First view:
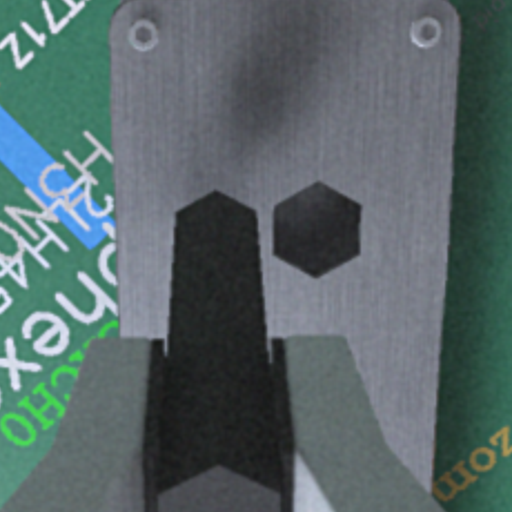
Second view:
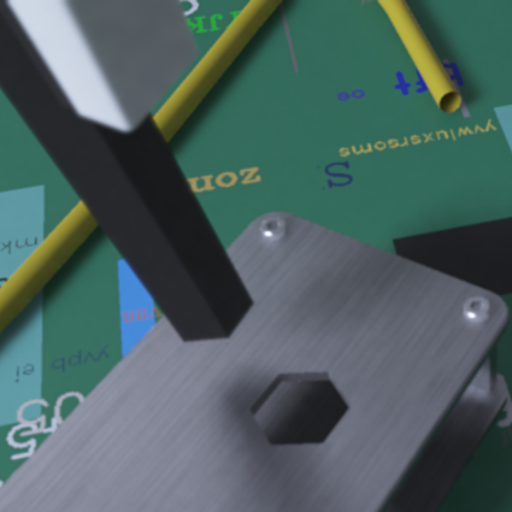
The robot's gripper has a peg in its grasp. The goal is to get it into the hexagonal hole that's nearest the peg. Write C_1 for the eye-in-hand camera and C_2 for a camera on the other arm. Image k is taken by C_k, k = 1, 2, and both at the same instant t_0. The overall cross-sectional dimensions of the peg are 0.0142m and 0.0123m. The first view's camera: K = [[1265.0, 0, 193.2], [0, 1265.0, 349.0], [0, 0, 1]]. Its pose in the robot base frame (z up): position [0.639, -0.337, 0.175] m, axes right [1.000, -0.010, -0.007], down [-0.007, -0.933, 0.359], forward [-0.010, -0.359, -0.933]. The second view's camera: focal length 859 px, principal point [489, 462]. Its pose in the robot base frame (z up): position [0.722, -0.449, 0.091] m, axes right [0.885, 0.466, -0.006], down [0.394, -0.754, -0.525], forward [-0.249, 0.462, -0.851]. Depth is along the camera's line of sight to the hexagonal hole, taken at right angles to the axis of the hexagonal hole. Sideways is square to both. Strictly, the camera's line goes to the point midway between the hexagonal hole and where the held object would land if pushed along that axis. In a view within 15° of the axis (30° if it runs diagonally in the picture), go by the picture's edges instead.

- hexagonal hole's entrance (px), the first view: [317, 230]
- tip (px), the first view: [216, 233]
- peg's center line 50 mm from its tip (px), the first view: [218, 405]
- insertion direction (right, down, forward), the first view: [0.01, -0.36, 0.93]
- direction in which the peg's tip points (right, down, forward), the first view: [0.01, -0.48, 0.88]
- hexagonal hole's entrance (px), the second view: [300, 407]
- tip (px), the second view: [209, 307]
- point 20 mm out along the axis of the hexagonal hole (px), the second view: [273, 326]
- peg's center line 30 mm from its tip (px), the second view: [121, 166]
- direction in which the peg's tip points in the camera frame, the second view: [0.07, 0.42, 0.90]
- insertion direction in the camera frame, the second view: [0.01, 0.52, 0.85]
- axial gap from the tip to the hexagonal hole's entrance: 12.4 mm
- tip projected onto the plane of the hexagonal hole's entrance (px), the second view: [230, 357]
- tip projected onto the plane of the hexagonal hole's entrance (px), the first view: [215, 212]

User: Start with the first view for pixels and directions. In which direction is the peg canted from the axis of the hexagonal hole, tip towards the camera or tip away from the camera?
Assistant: towards

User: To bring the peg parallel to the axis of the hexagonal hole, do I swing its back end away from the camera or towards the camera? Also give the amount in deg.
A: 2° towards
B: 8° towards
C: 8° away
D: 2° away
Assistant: B

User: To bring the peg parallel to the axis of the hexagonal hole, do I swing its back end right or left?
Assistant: right

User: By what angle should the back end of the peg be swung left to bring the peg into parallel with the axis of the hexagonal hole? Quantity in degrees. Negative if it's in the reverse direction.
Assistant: -2

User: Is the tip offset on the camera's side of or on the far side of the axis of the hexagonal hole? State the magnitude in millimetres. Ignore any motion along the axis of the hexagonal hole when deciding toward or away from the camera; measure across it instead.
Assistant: camera's side, 6.1 mm

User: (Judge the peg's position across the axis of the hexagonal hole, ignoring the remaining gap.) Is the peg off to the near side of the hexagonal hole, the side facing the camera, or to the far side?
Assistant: near

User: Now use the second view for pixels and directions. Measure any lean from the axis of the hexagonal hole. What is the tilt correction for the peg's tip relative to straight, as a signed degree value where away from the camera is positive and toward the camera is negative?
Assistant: -5°
